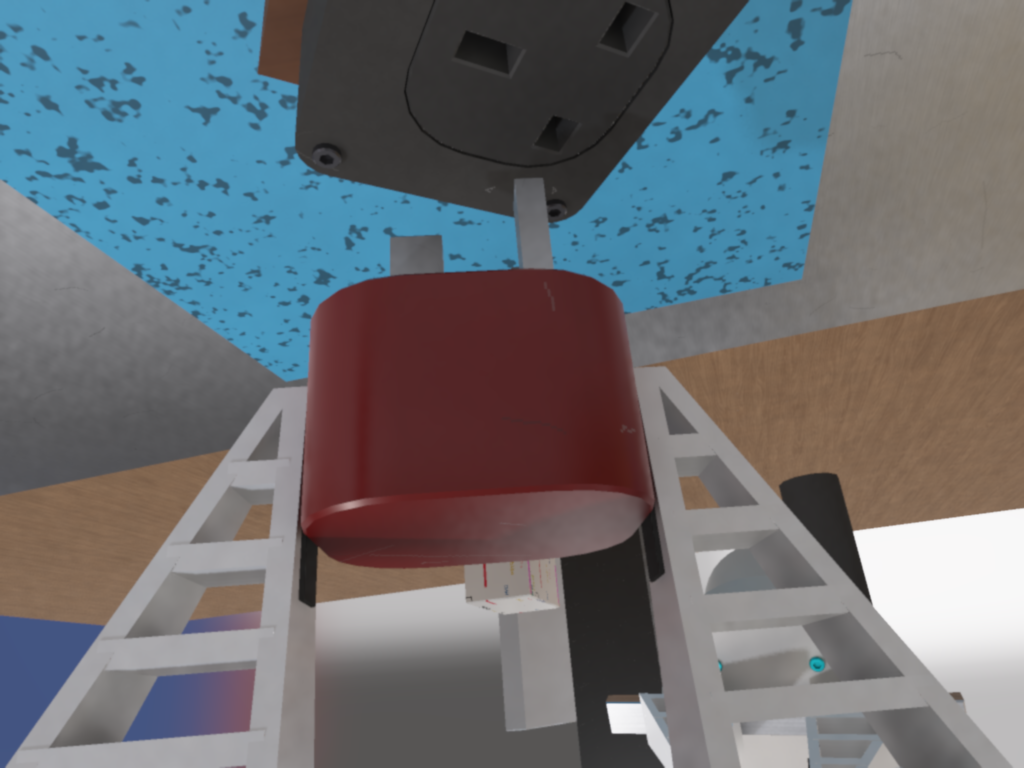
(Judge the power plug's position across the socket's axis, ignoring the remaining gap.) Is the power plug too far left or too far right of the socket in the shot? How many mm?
Left, 13.0 mm
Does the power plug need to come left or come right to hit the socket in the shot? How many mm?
Right, 13.0 mm
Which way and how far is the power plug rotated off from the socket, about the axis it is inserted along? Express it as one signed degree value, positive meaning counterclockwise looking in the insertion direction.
+23°
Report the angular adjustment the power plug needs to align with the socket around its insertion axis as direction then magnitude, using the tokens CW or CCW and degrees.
CW 23
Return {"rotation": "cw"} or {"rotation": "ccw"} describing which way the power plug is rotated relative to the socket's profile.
{"rotation": "ccw"}
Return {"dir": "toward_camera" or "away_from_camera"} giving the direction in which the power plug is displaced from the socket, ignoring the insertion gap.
{"dir": "away_from_camera"}
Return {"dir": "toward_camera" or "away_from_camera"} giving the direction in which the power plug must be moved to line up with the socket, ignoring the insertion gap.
{"dir": "toward_camera"}
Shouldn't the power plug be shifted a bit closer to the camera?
Yes
